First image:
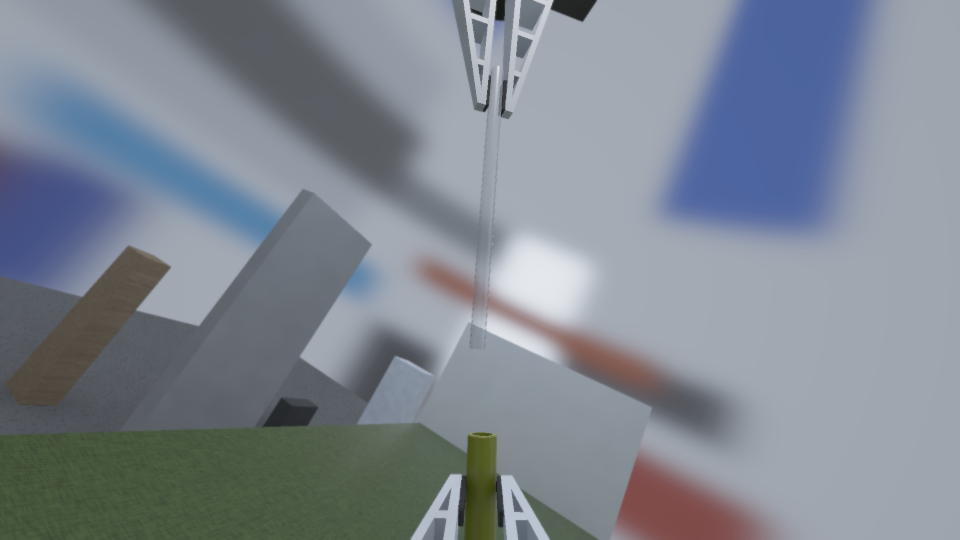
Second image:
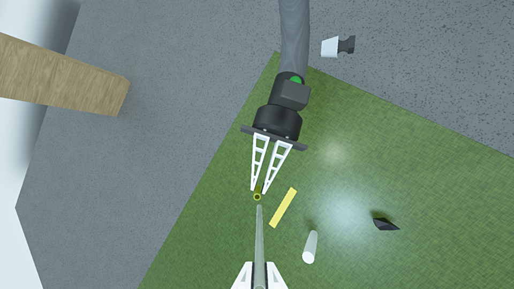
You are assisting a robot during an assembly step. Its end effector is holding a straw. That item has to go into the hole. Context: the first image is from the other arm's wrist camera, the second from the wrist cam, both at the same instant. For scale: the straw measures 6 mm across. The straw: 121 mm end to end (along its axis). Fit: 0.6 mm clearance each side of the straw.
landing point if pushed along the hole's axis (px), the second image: [259, 196]
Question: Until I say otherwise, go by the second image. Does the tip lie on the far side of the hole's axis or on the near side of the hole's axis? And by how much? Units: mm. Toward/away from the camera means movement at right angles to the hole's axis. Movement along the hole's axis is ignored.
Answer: 0 mm
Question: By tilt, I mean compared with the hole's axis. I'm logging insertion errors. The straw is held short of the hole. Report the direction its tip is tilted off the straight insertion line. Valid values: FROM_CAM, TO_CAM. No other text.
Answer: FROM_CAM
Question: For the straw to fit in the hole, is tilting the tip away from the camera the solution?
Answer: No
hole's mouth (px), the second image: [257, 197]
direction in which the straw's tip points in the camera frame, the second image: [0.02, 0.02, 1.00]
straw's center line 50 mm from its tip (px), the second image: [259, 225]
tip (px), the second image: [259, 206]
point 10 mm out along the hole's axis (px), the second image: [257, 200]
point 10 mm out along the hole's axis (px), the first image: [482, 403]
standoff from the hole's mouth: 29 mm
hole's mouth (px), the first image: [482, 434]
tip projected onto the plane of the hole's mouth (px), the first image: [474, 434]
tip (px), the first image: [477, 348]
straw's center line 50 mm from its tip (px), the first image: [486, 222]
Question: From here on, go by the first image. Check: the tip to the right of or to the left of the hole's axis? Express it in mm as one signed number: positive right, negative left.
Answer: -3
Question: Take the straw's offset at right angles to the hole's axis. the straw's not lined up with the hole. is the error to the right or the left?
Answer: to the left
